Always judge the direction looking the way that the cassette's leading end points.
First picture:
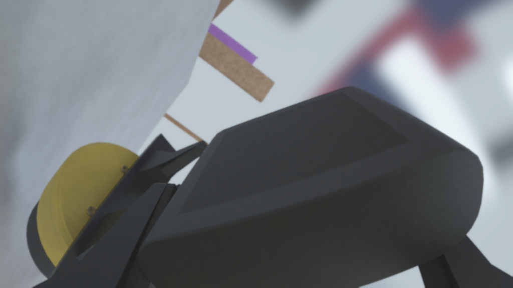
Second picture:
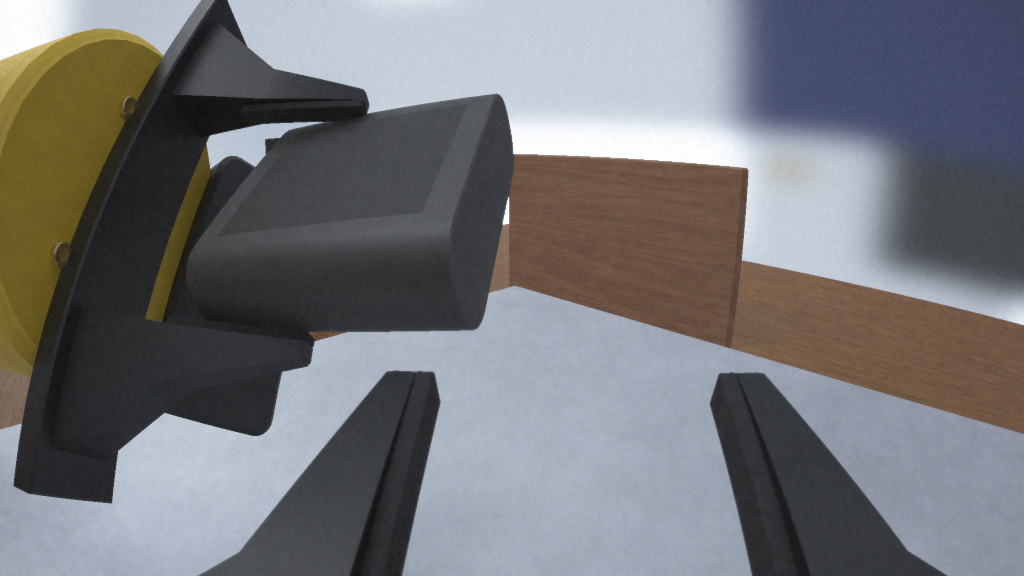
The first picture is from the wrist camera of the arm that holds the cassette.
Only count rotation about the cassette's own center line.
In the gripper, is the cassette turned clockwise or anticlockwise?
anticlockwise
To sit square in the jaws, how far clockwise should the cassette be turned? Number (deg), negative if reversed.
20.3
